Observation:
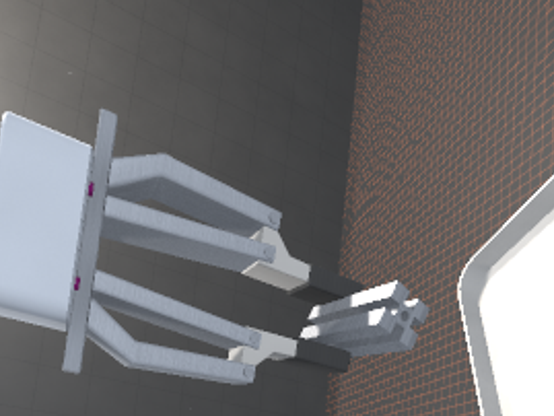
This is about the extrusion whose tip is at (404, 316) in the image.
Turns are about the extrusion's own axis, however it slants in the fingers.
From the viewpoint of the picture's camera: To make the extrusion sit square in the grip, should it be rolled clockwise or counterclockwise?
counterclockwise

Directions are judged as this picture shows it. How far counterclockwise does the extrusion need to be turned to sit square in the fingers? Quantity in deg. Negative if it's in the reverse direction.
16.6

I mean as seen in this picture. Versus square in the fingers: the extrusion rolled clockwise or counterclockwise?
clockwise

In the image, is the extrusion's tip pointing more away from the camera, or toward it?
toward
